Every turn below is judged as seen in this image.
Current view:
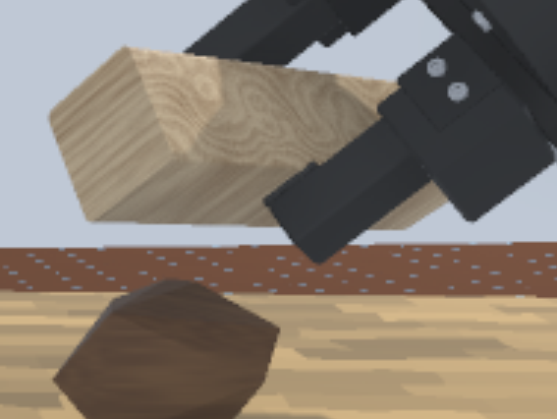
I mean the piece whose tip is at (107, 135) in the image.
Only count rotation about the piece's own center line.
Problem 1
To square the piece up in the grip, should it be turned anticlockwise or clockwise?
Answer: Anticlockwise
